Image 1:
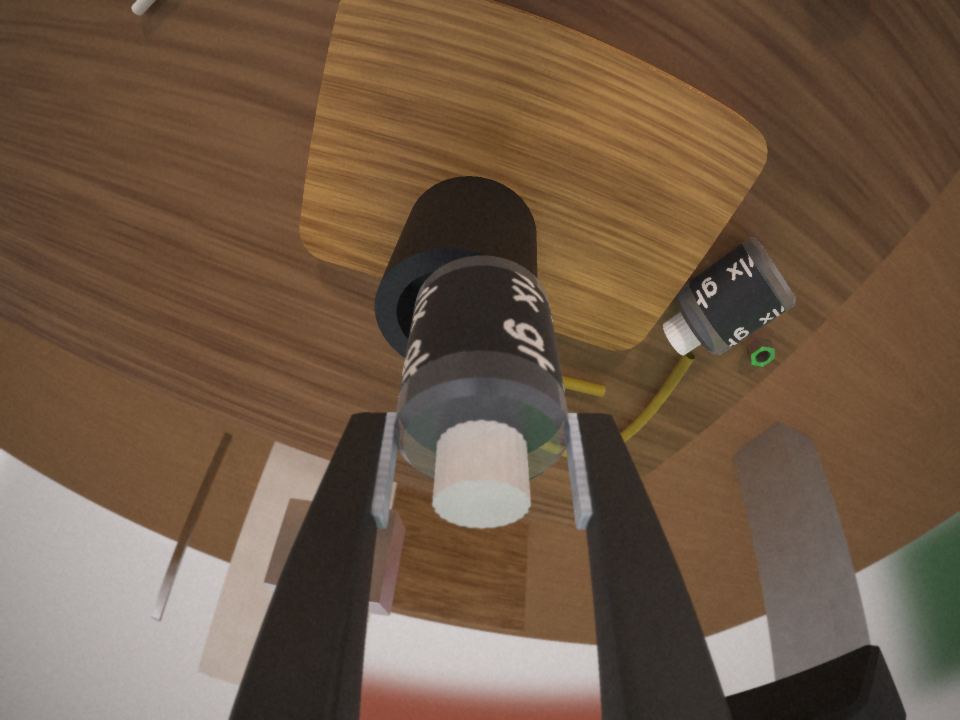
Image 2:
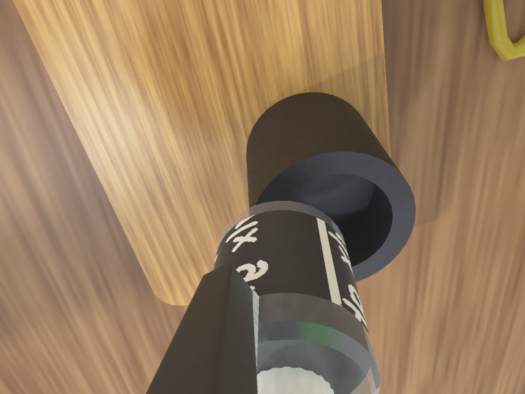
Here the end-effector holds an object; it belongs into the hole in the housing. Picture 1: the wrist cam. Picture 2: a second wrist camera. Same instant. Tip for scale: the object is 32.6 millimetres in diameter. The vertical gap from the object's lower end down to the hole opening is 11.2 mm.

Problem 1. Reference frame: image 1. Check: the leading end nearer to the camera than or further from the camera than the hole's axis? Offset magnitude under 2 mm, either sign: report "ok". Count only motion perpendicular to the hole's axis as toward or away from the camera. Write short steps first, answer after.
Image 1: leading end at (482, 308), hole at (454, 319)
Image 2: leading end at (281, 251), hole at (333, 226)
Let g be the gap along the axis, d the offset away from image 1's camera, and s the offset to the right in image 1
s ≈ 6.6 mm
In image 1 it looks -3.8 mm out along the axis: 0.65 g + 0.76 d - 0.03 s = -3.8
In image 2 it looks -14.7 mm across the axis (right is positive): 1.0 d - 0.05 s = -14.7
Solving: g = 11.3 mm, d = -14.4 mm
=> nearer

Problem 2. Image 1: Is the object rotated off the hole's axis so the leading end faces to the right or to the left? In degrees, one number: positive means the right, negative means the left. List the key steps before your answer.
Leading end at (482, 308)
50 mm back along its center line: (481, 485)
If it were straight, that would be at (459, 489)
The difference has a component of 20.9 px to the right
At about 5.78 px/mm, that's 20.9 / 5.78 = 3.6 mm
Its rear end leans asin(3.6 / 50) = 4° that way, so its leading end points to the left
=> -4

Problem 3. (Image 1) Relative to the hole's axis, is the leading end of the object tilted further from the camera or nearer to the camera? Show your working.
Leading end at (482, 308)
50 mm back along its center line: (481, 485)
If it were straight, that would be at (459, 489)
The difference has a component of 7.0 px nearer to the camera
At about 2.85 px/mm, that's 7.0 / 2.85 = 2.5 mm
Its rear end leans asin(2.5 / 50) = 3° that way, so its leading end points further from the camera
=> further

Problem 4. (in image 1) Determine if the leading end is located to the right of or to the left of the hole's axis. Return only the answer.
right

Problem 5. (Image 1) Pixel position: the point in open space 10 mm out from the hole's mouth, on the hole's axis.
(450, 343)

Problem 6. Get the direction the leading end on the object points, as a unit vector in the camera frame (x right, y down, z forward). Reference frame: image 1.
[0.01, -0.68, 0.74]

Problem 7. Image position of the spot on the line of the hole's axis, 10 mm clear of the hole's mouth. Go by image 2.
(340, 248)

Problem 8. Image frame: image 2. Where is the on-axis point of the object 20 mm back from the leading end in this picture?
(283, 307)

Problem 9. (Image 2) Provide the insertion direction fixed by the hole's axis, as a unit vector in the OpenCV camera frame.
[-0.06, -0.53, 0.85]

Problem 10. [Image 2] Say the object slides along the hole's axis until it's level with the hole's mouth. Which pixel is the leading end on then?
(277, 226)

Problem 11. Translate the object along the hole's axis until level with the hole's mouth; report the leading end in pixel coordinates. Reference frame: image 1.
(485, 282)

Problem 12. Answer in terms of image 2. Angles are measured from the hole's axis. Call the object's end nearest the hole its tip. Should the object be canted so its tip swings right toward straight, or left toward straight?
Left

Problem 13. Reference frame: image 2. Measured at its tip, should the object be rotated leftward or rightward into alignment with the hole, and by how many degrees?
Leftward, 3°

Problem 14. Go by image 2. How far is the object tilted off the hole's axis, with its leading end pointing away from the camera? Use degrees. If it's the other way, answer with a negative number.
4

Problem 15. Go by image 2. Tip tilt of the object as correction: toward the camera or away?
As correction, the tip should be tilted 4° toward the camera.
